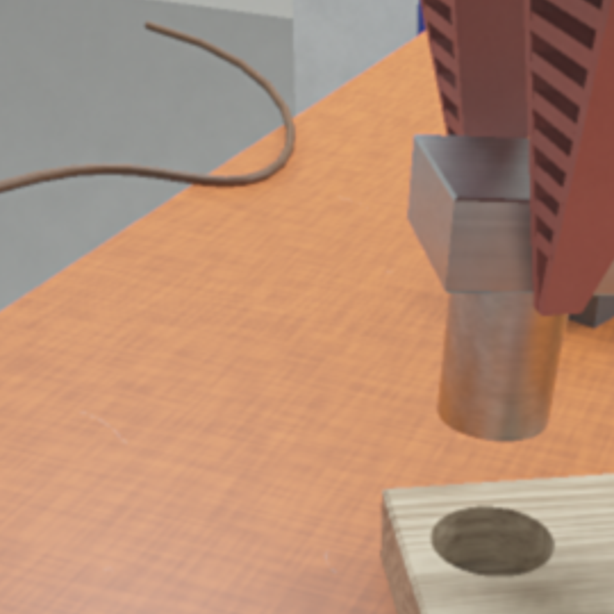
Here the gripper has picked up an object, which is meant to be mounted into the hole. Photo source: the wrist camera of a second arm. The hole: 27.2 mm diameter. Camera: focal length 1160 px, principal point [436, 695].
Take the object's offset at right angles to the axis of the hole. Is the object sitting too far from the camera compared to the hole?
Yes
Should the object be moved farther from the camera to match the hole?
No
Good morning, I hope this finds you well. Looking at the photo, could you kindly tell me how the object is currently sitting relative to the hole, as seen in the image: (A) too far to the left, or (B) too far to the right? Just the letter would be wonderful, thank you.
A
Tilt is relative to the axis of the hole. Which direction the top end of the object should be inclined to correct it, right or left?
It should be inclined to the left.
